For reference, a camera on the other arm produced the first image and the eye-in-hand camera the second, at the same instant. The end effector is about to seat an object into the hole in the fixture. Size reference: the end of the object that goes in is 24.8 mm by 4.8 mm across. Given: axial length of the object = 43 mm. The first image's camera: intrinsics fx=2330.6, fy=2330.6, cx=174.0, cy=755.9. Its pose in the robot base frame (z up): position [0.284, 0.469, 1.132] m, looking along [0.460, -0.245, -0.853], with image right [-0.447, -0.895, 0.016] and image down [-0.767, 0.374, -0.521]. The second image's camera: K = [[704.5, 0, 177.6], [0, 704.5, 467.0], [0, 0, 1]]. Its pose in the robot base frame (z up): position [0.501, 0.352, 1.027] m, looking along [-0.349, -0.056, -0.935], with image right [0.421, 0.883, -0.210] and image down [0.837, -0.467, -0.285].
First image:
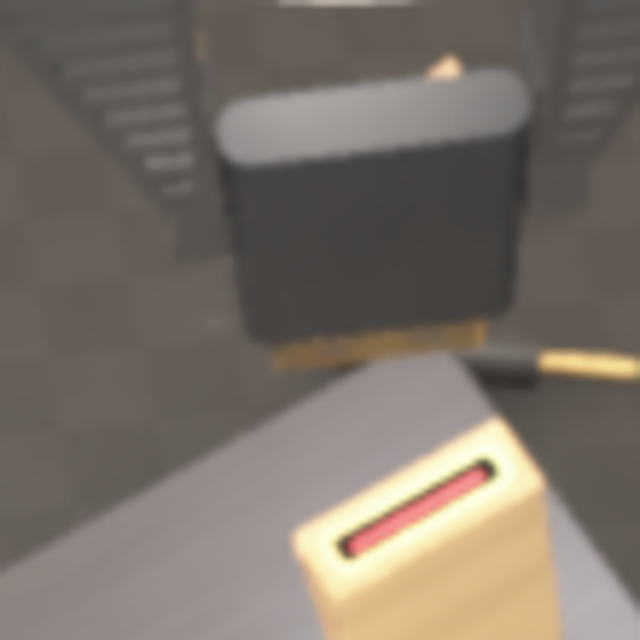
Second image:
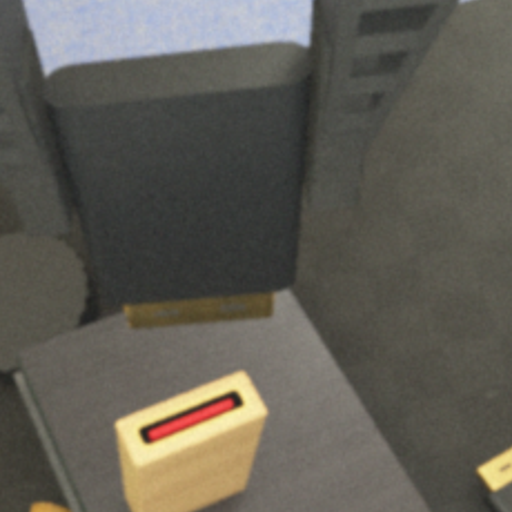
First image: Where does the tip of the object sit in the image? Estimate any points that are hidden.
(378, 343)
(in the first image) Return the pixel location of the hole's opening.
(416, 508)
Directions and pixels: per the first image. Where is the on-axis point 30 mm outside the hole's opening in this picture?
(388, 384)
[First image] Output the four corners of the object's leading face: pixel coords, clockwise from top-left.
(272, 338), (480, 313), (485, 348), (276, 372)
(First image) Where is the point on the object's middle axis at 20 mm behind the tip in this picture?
(375, 247)
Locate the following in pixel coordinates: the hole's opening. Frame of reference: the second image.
(191, 417)
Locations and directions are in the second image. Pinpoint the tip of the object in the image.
(200, 313)
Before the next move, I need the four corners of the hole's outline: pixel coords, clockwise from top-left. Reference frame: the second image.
(135, 428), (237, 387), (247, 405), (144, 447)
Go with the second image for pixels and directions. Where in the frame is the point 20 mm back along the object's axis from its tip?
(191, 225)
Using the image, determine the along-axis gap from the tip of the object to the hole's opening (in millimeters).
39
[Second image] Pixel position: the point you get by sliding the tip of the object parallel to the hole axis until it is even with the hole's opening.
(192, 417)
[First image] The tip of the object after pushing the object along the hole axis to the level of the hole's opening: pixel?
(416, 508)
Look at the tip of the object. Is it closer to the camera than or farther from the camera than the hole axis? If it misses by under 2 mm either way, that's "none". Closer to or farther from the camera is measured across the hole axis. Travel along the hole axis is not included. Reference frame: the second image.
none
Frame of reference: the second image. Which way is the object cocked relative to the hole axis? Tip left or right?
Right
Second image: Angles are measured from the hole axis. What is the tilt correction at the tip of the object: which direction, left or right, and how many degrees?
Left, 7°
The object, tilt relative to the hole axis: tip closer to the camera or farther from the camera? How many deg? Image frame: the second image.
3° closer
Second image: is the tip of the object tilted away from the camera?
no
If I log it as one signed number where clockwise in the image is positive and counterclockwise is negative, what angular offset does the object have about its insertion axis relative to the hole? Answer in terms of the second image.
23°
